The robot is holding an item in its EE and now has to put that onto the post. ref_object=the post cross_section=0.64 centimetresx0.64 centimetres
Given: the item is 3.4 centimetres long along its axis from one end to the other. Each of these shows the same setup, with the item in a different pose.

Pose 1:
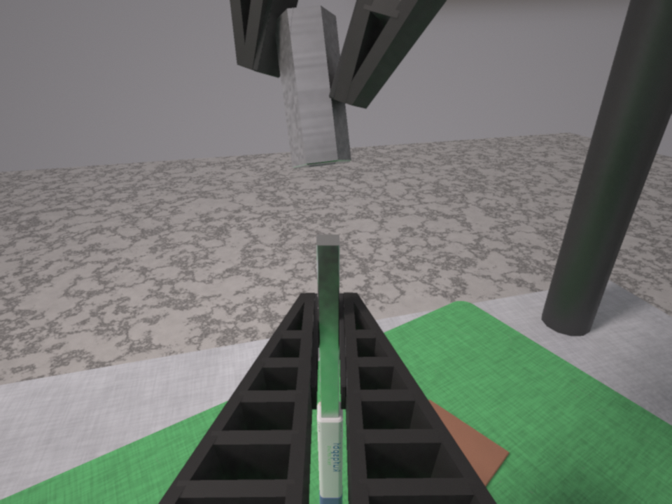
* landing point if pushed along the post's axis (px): x=323, y=238

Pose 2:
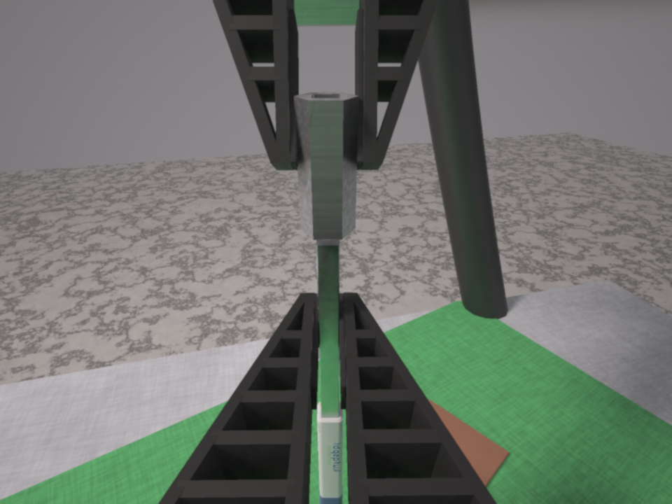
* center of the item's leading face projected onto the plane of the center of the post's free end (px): x=328, y=239

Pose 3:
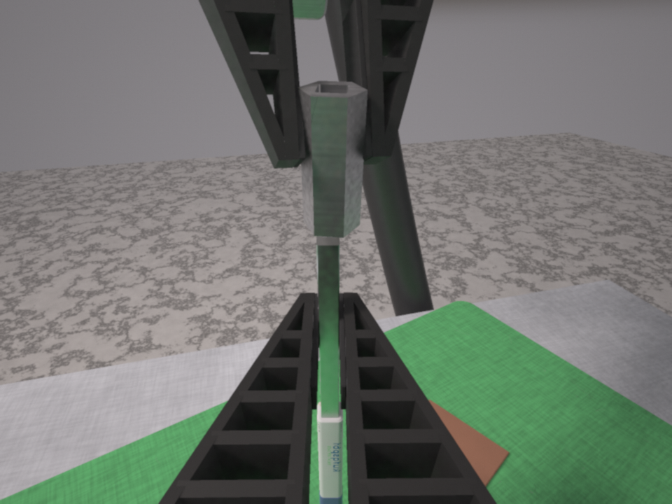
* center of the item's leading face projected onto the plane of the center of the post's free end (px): x=331, y=243

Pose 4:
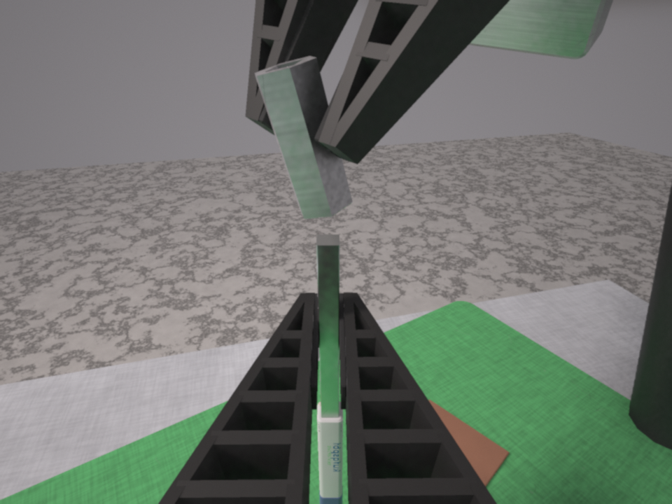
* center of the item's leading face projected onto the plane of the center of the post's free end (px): x=326, y=242

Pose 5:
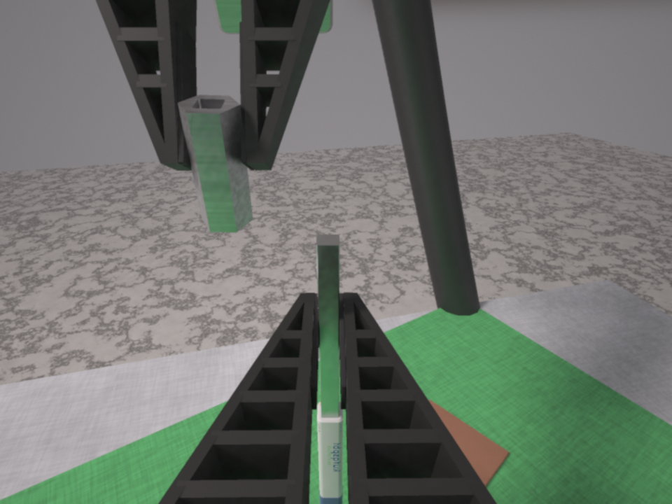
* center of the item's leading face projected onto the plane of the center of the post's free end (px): x=228, y=224

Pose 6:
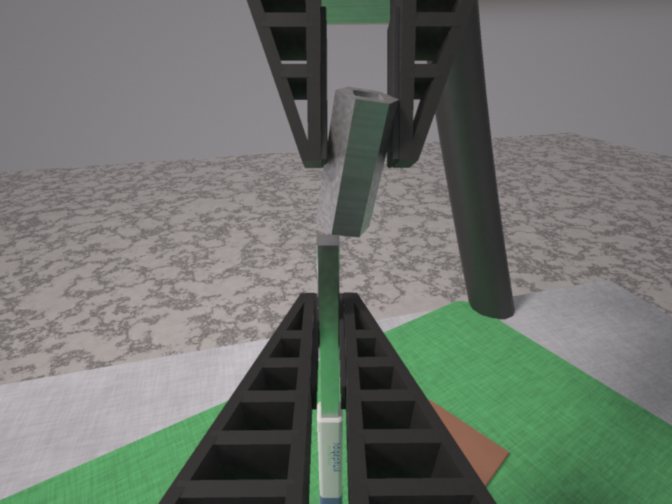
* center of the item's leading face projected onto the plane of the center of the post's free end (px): x=342, y=237

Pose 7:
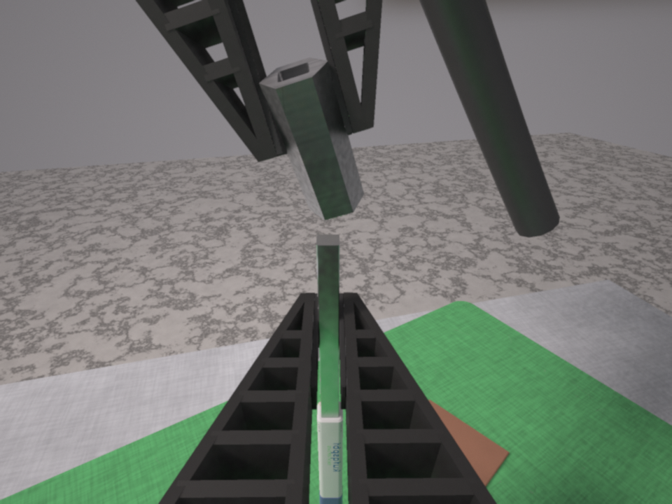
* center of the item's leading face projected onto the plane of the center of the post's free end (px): x=336, y=239

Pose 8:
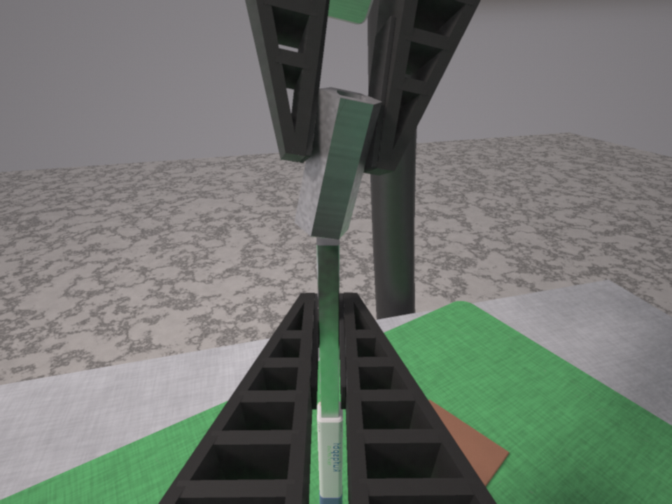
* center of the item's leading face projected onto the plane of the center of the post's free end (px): x=321, y=240
